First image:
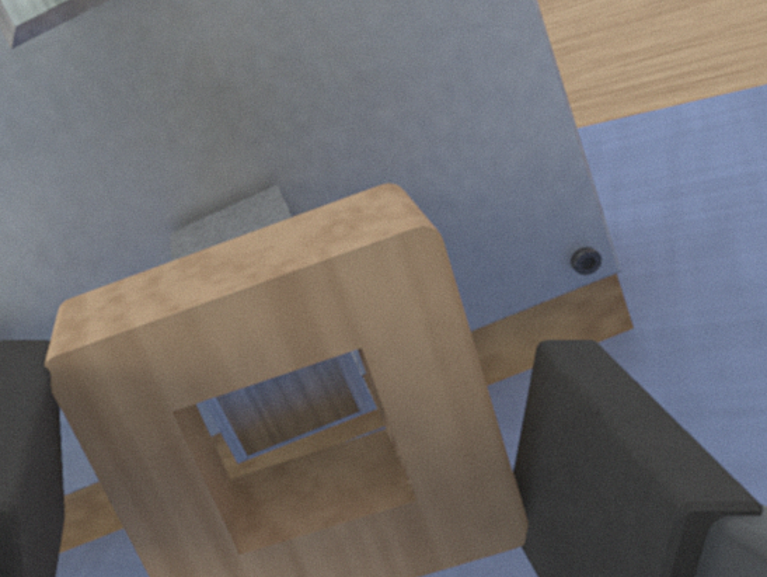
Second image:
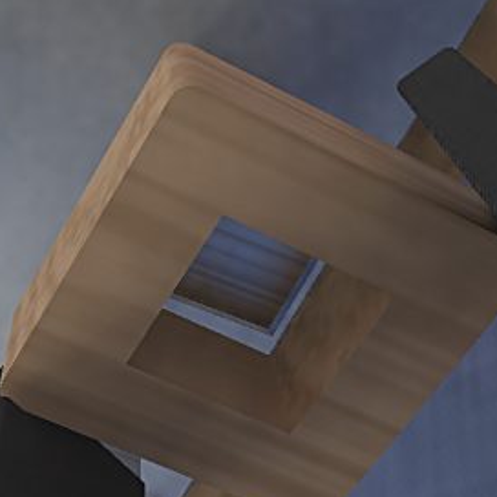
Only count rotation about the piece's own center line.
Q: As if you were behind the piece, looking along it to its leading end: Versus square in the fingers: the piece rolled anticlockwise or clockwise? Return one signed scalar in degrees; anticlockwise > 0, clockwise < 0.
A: 21.9
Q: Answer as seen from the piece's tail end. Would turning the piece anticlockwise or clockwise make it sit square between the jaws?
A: clockwise
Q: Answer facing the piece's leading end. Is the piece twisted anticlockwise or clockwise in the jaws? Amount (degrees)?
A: 21.9° clockwise
